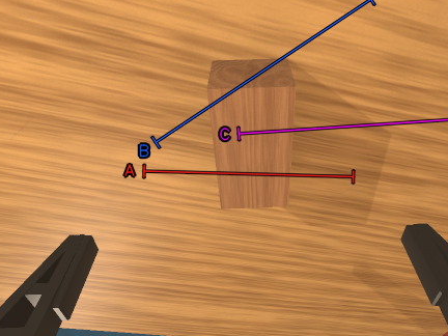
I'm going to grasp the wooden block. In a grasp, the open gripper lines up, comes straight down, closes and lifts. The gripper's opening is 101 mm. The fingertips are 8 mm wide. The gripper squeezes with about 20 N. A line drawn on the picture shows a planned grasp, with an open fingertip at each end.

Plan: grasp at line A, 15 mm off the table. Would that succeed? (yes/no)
yes
